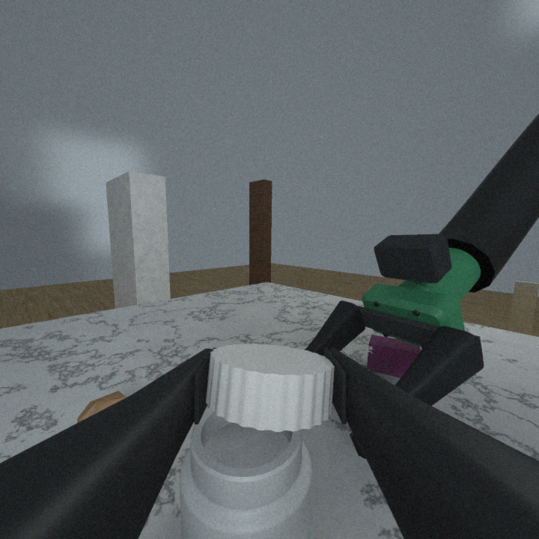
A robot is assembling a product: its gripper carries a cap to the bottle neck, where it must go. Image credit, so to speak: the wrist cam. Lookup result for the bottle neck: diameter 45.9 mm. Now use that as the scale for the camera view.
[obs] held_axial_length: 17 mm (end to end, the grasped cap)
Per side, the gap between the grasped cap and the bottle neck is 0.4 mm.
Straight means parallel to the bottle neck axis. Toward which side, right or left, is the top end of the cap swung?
right
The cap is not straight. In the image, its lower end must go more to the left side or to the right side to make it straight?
right
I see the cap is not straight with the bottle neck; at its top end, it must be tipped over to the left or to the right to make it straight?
It must be tipped to the left.
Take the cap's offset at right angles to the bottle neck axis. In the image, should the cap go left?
Yes
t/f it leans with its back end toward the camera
false
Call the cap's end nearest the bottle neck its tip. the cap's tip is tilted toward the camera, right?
yes
